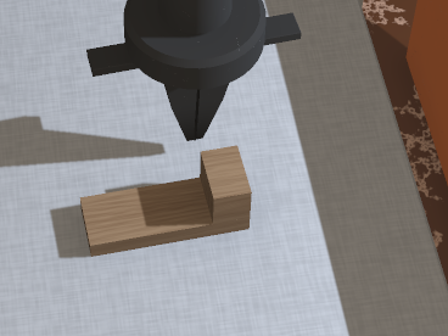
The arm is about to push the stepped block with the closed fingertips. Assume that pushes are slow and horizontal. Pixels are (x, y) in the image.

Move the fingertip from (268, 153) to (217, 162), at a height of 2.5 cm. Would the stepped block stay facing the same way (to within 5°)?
No
